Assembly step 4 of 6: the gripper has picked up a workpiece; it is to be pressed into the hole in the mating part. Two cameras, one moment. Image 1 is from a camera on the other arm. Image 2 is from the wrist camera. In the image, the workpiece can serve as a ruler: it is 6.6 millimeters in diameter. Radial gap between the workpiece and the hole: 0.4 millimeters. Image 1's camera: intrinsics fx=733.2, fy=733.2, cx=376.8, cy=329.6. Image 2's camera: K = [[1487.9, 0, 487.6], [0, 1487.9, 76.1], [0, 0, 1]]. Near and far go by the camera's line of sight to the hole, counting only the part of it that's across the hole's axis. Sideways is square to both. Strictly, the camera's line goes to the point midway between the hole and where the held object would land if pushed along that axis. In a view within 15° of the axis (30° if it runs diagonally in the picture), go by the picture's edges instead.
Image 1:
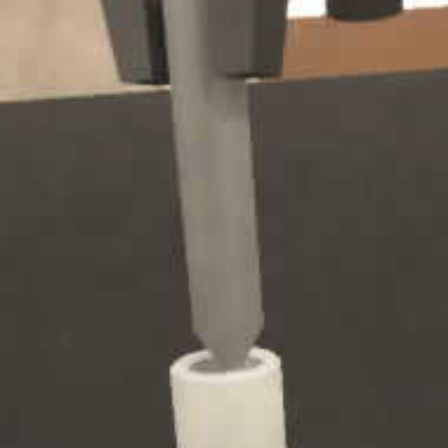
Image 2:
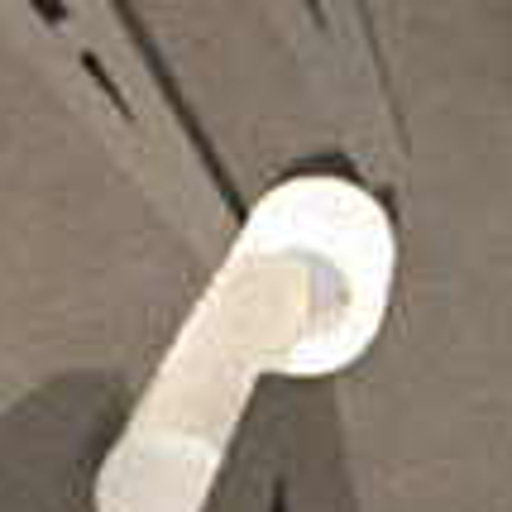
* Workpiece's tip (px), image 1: (231, 365)
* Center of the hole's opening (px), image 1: (225, 360)
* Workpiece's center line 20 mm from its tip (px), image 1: (214, 155)
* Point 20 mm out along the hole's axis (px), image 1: (208, 157)
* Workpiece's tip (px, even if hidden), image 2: (270, 277)
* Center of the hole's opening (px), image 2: (299, 298)
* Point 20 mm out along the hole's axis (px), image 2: (254, 414)
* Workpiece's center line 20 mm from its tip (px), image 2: (218, 387)
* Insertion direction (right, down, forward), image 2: [0.00, -0.18, 0.98]
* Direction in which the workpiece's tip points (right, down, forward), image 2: [0.00, -0.17, 0.98]
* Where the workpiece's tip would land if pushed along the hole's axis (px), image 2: (271, 277)
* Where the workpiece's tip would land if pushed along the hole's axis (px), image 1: (232, 367)
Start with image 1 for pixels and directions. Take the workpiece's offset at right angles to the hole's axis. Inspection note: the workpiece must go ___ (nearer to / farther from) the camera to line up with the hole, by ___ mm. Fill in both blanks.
Farther from, 2.4 mm
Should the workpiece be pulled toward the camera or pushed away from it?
pushed
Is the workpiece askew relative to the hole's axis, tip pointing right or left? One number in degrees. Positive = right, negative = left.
0
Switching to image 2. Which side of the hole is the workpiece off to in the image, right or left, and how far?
Left, 2.4 mm
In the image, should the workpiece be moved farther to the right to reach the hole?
Yes
